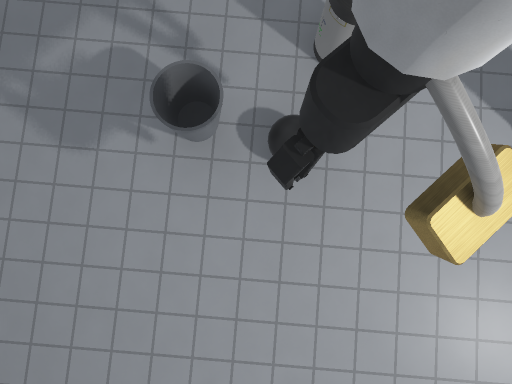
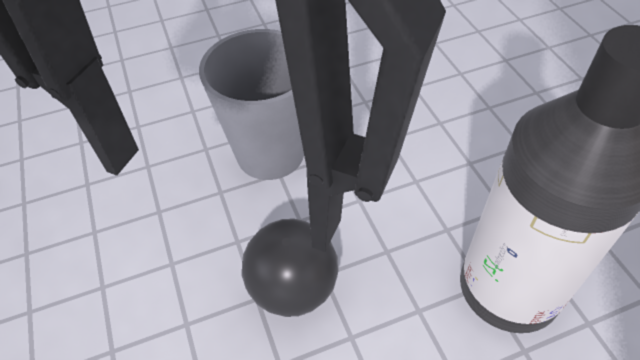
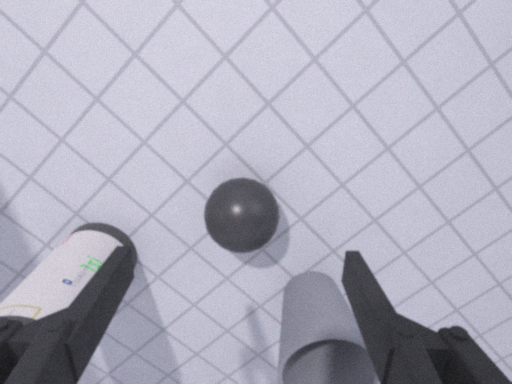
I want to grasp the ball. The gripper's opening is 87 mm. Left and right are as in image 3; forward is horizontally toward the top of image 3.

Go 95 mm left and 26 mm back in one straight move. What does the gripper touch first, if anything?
Nothing
